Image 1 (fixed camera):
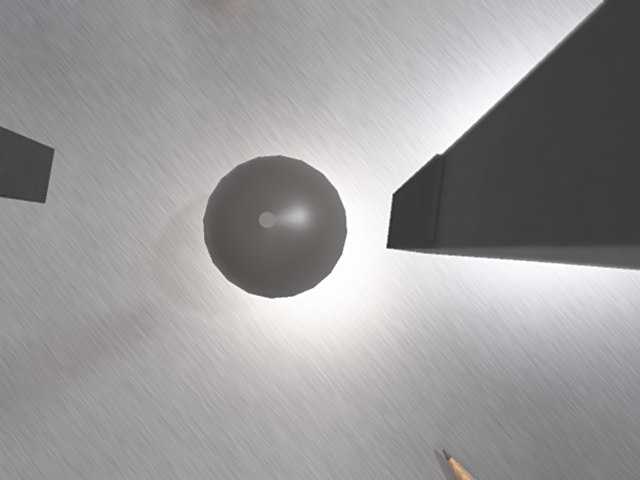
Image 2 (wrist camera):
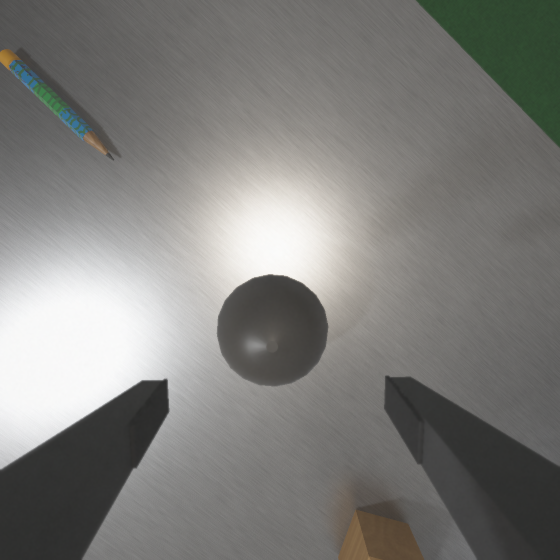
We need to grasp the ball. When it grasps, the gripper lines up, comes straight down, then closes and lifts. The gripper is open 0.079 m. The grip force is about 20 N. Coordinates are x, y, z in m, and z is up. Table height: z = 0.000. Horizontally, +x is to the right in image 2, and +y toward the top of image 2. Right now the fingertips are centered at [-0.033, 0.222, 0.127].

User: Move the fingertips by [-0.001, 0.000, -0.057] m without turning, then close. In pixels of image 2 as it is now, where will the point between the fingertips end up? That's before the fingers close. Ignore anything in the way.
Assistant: [273, 344]

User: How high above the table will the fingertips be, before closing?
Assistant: 0.070 m

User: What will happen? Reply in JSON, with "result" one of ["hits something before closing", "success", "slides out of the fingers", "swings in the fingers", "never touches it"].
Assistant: {"result": "never touches it"}

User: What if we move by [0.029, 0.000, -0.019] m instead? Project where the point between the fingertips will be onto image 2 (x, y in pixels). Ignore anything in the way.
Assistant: [345, 372]

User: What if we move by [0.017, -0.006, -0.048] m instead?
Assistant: [310, 362]

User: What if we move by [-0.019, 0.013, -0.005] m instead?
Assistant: [226, 353]

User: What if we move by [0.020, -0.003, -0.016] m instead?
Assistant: [324, 383]
